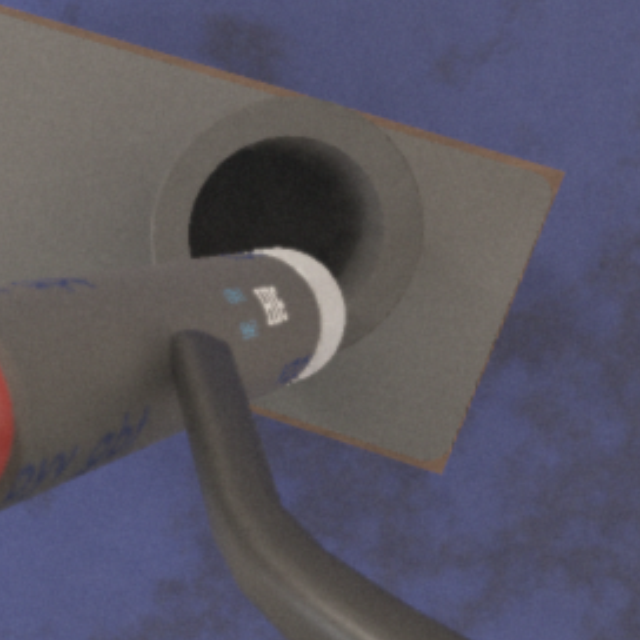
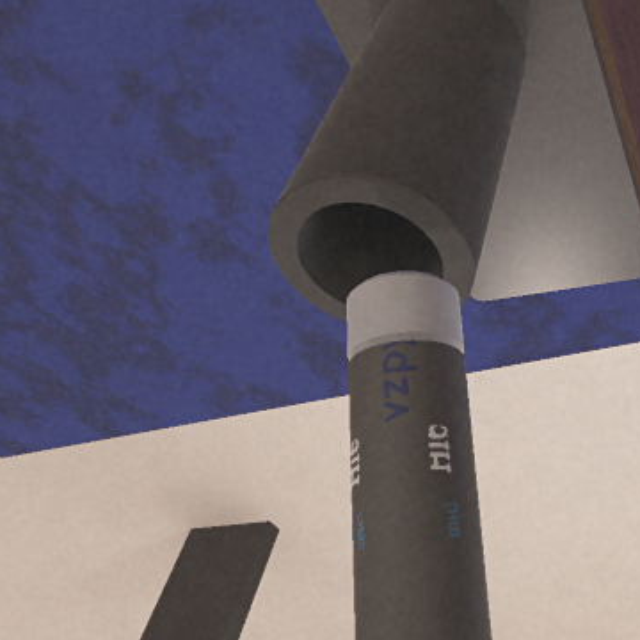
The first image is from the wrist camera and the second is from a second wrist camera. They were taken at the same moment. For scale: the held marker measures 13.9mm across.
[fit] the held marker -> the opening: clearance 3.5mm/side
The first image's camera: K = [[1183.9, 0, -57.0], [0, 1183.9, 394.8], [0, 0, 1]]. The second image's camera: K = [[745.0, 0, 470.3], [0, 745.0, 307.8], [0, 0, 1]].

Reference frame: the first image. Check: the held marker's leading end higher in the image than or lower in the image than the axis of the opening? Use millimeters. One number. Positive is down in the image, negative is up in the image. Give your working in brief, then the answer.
Leading end at (279, 315), opening at (284, 232)
Gap along the axis ≈ 9.2 mm
Pushed straight in, it lands at (271, 307)
Its miss has a component of 75.4 px down in the image
Scale that way ≈ 9.05 px/mm
Offset = 75.4 / 9.05 = 8.3 mm
Answer: 8.3
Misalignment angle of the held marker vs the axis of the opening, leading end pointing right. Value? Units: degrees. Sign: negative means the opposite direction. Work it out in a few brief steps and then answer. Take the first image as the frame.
Leading end at (279, 315)
50 mm back along its center line: (52, 378)
If it were straight, that would be at (359, 388)
The difference has a component of 304.5 px left
At about 15.45 px/mm, that's 304.5 / 15.45 = 19.7 mm
Its tail end leans asin(19.7 / 50) = 23° that way, so its leading end points right
Answer: 23
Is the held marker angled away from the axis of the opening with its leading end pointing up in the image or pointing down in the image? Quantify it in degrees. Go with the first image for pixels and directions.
up, 1 degree
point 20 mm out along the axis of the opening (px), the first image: (307, 237)
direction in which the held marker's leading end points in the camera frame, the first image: [0.55, -0.14, 0.82]
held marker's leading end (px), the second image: (402, 293)
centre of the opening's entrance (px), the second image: (369, 262)
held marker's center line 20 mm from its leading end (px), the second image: (412, 450)
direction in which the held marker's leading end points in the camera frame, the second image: [-0.09, -0.90, 0.43]
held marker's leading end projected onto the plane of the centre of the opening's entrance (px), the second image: (419, 244)
